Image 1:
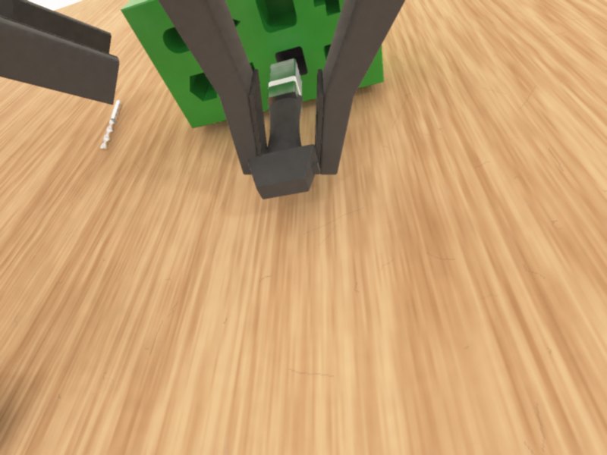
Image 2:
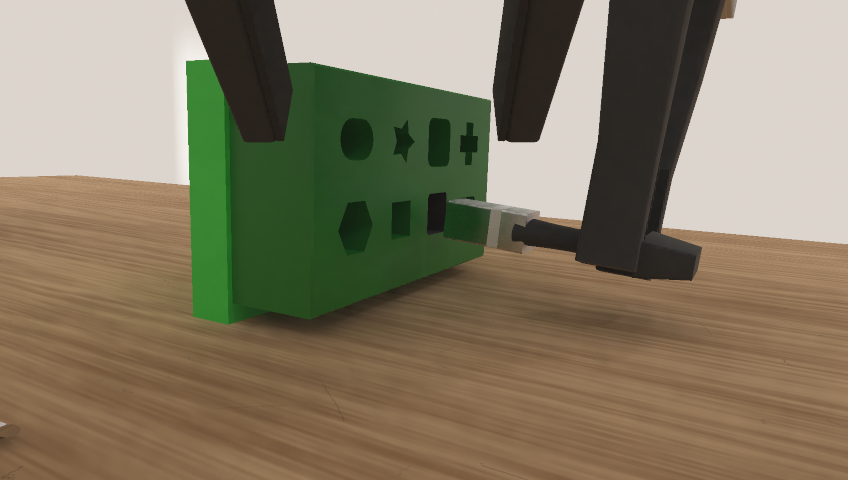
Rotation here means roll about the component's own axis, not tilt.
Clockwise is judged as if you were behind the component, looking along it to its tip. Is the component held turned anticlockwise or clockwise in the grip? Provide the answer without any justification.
anticlockwise
